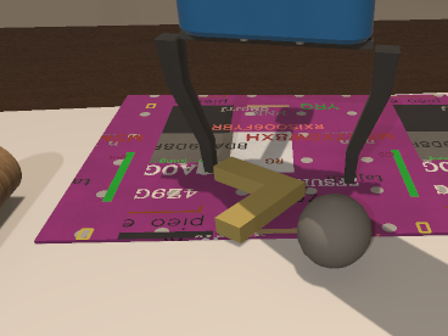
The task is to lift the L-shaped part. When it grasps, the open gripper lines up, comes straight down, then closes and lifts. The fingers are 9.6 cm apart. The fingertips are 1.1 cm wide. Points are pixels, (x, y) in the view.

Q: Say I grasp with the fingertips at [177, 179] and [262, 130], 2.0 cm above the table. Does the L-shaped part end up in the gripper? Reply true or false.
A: false
